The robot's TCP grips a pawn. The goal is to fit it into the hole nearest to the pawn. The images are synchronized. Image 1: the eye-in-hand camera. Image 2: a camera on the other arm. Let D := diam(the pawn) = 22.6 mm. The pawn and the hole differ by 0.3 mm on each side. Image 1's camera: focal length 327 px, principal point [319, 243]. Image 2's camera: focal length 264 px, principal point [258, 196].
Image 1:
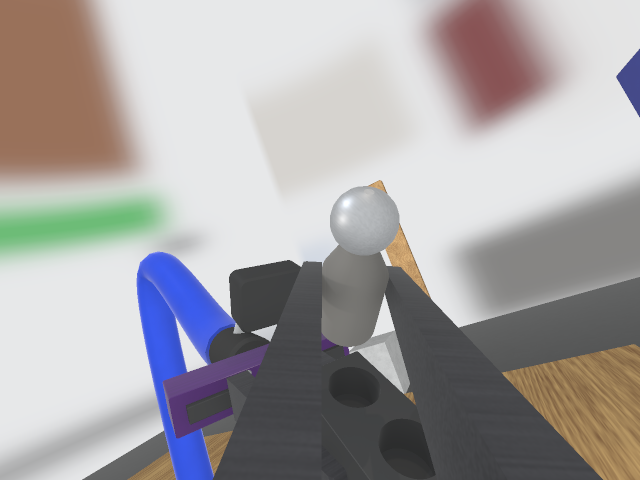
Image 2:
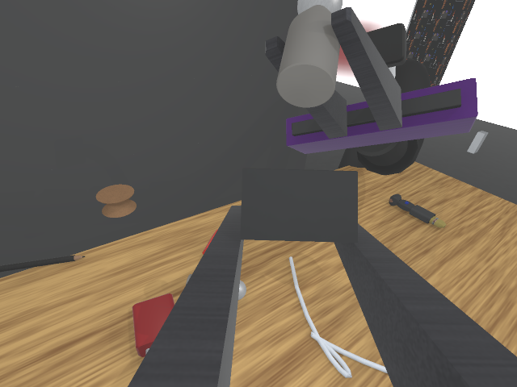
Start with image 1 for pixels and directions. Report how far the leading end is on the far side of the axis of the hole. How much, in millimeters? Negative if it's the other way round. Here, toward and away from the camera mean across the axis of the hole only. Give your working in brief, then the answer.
Image 1: leading end at [346, 321], hole at [354, 385]
Image 2: leading end at [304, 88], hole at [286, 177]
Let g be the gap along the axis, d the offset away from image 1's camera, and s the offset to the right in image 1
s ≈ -5.6 mm
In image 1 it looks 22.7 mm out along the axis: 0.71 g + 0.7 d + 0.02 s = 22.7
In image 2 it looks 34.6 mm out along the axis: 0.99 g + 0.12 d - 0.08 s = 34.6
Solving: g = 34.8 mm, d = -2.7 mm
Answer: -2.7
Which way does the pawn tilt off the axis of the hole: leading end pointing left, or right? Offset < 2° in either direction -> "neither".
Left
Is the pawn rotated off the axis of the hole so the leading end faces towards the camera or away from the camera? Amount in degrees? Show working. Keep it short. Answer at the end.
If it were straight, the pawn would be seen about 55° from end-on
It's seen about 36° from end-on
Its rear end leans 55 - 36 = 19° towards the camera, so its leading end points away from the camera
Answer: Away, 19°
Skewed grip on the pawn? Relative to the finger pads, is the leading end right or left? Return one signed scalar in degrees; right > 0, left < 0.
0
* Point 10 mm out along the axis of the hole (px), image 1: [356, 367]
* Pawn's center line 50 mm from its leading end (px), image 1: [363, 222]
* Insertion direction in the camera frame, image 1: [-0.04, 0.93, 0.37]
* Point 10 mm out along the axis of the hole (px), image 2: [287, 151]
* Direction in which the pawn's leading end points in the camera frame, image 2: [-0.20, 0.91, -0.37]
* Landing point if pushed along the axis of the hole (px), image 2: [303, 177]
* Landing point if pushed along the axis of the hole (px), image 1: [340, 389]
